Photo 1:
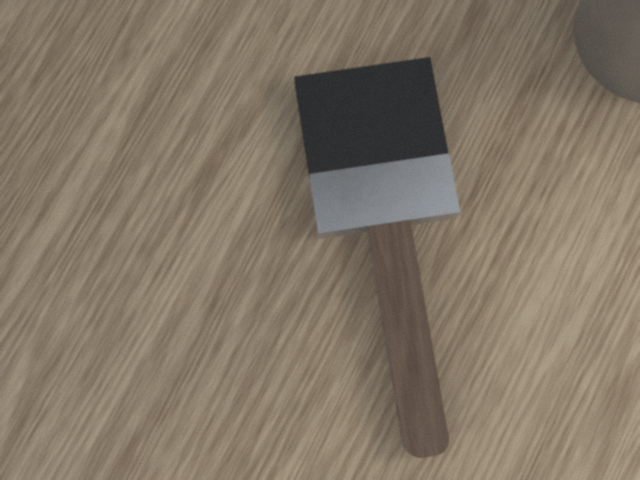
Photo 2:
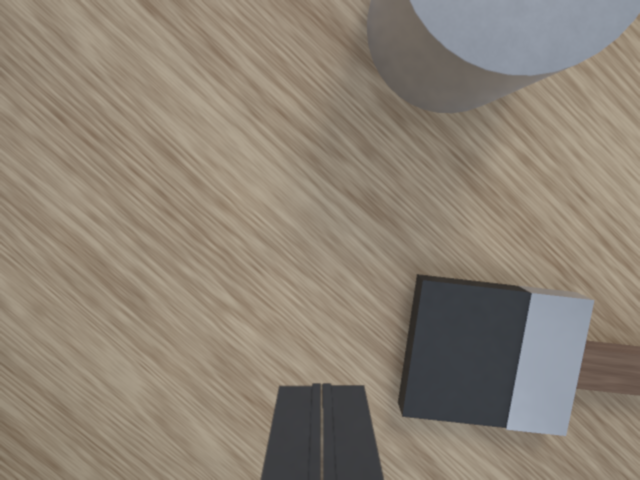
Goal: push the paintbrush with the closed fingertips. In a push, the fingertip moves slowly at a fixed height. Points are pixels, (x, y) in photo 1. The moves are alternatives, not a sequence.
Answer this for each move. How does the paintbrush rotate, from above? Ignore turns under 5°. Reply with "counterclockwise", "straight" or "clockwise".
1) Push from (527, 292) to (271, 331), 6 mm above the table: clockwise
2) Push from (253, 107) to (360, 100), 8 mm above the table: clockwise
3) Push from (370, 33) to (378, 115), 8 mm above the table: straight
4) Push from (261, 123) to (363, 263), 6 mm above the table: counterclockwise
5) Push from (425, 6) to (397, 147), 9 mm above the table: straight
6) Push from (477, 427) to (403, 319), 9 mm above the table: clockwise
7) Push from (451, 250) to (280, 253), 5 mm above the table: clockwise
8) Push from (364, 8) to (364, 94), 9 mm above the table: straight
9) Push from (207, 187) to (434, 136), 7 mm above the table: clockwise
